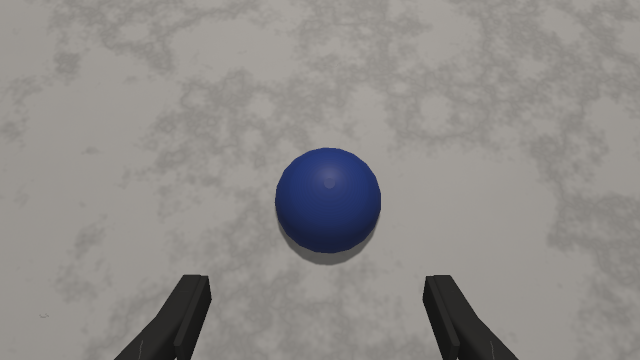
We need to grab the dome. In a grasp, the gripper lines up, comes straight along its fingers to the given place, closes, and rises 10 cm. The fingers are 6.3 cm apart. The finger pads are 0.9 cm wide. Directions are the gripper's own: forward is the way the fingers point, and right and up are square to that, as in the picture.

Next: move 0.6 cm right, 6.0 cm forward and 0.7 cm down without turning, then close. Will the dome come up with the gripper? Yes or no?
No

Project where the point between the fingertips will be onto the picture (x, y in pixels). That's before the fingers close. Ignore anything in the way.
(331, 207)

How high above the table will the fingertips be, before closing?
2.0 cm

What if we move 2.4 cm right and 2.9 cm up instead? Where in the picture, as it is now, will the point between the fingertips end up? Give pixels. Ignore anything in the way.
(407, 202)

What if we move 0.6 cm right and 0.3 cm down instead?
(337, 295)

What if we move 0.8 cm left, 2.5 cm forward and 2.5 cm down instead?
(295, 294)
